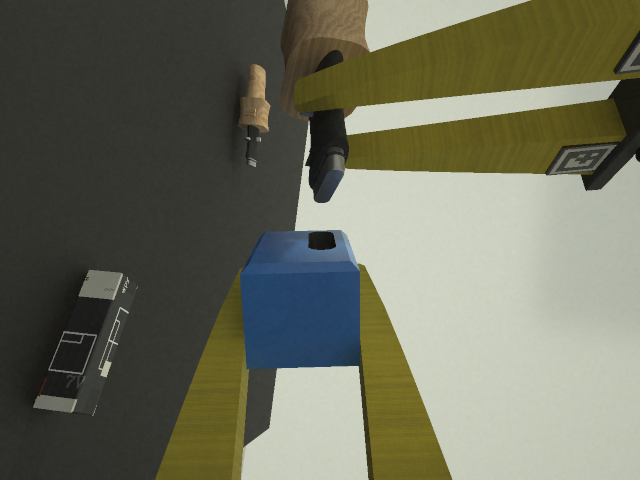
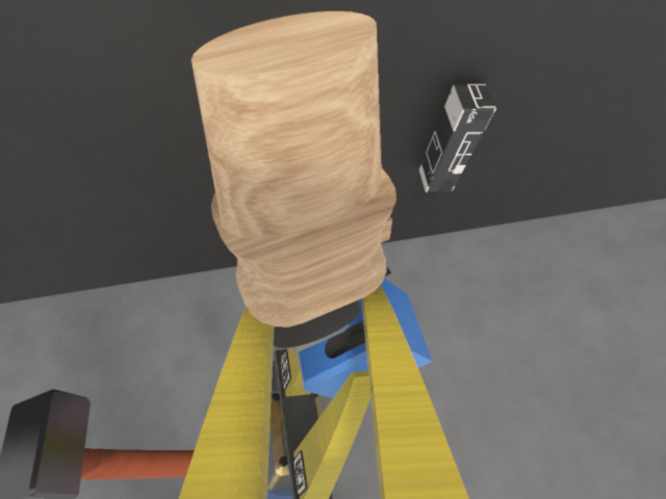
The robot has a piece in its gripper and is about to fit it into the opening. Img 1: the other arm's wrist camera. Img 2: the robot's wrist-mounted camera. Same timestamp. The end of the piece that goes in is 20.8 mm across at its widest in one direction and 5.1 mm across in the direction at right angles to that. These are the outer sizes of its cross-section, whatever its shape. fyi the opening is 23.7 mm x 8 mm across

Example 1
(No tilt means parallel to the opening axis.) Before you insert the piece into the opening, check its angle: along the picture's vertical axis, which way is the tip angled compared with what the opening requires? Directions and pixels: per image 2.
Down
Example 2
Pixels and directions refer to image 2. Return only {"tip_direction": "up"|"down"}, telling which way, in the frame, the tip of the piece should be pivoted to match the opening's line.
{"tip_direction": "up"}
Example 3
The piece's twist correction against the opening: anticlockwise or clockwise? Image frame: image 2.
The twist correction is clockwise.
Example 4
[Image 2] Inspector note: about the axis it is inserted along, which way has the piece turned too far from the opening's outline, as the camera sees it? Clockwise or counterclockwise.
counterclockwise
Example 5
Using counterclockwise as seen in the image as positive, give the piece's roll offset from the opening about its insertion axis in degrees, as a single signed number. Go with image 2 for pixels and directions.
14
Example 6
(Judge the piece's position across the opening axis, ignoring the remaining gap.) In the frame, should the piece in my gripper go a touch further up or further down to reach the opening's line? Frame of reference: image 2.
up
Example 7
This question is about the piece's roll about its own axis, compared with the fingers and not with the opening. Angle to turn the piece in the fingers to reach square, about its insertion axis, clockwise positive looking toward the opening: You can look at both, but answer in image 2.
+23°
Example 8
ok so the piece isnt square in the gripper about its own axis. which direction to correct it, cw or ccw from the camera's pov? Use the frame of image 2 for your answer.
cw
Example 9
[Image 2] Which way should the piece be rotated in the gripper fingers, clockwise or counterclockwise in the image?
Clockwise
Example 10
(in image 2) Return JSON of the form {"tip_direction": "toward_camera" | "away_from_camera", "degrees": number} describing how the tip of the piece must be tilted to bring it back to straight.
{"tip_direction": "toward_camera", "degrees": 28}
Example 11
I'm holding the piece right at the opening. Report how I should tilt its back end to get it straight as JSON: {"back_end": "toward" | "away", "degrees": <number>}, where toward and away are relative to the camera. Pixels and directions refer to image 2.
{"back_end": "away", "degrees": 28}
